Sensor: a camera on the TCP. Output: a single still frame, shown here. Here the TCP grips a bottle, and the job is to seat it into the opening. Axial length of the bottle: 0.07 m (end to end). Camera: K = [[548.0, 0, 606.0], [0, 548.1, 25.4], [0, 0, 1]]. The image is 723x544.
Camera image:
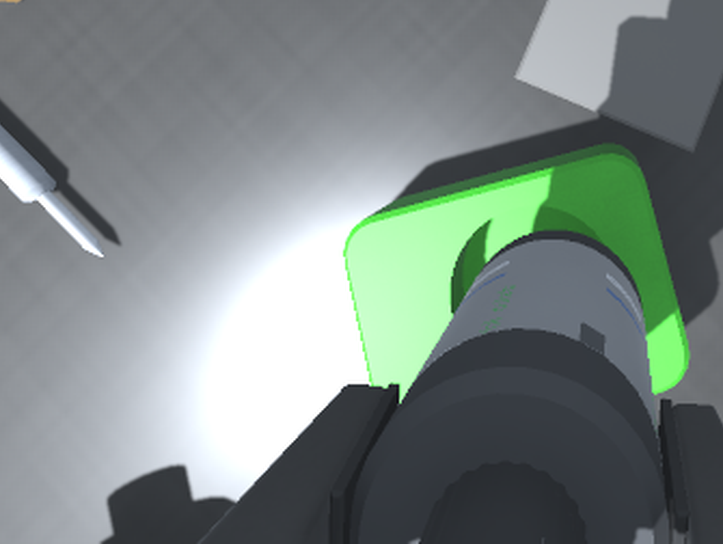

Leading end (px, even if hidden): (555, 315)
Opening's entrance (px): (533, 291)
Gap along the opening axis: 8 mm
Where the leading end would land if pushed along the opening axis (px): (558, 301)
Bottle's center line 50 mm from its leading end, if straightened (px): (524, 479)
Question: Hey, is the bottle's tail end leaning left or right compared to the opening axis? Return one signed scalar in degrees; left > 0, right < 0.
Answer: 1
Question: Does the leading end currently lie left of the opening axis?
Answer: No
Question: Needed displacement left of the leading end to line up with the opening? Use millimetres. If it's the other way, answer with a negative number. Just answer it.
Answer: 6
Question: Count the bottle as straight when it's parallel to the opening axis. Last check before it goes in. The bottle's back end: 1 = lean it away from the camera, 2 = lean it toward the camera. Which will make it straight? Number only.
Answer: 2
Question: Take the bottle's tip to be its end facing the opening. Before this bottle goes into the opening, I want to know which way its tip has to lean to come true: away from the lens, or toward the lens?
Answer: Away from the lens
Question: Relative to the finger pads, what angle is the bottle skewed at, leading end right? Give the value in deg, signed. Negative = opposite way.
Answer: 1
